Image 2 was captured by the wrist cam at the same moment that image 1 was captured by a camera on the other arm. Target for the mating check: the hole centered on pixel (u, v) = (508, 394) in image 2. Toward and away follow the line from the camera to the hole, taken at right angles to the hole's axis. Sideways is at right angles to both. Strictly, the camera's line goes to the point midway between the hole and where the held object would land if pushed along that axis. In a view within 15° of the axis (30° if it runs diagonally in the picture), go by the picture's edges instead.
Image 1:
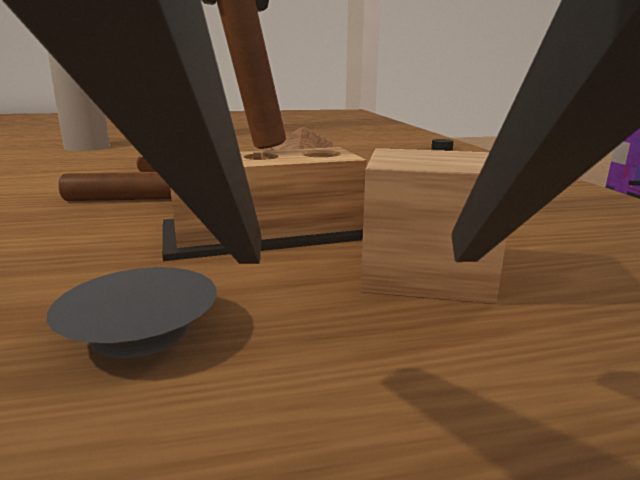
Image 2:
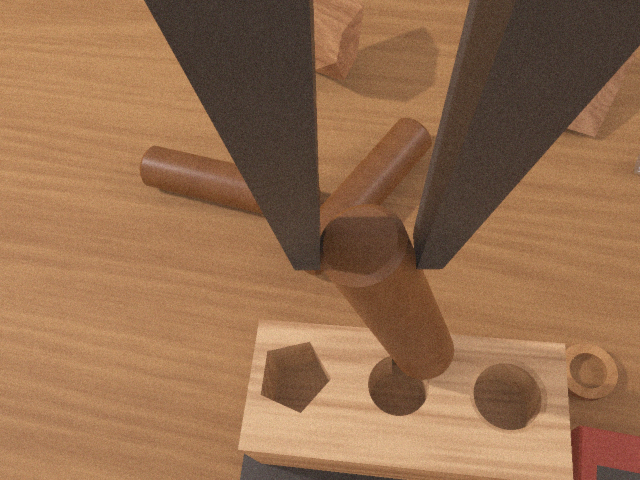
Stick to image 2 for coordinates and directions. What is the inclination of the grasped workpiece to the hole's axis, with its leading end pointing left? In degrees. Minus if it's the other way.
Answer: -11
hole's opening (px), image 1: [320, 153]
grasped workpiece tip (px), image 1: [270, 144]
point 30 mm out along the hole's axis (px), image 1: [320, 109]
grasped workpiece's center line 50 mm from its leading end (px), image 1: [252, 70]
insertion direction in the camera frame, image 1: [-0.01, 0.94, 0.35]
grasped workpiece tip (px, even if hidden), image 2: [424, 351]
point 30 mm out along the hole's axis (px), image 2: [523, 376]
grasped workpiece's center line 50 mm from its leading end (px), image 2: [399, 308]
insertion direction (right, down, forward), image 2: [0.10, 0.44, 0.89]
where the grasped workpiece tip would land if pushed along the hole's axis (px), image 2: [423, 355]
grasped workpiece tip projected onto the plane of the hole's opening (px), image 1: [270, 152]
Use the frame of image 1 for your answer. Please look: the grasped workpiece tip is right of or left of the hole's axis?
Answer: left
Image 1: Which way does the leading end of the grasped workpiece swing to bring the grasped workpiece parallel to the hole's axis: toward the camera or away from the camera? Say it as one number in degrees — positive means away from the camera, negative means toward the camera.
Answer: -4
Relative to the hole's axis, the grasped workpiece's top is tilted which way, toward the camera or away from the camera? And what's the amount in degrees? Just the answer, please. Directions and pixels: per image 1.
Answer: toward, 4 degrees
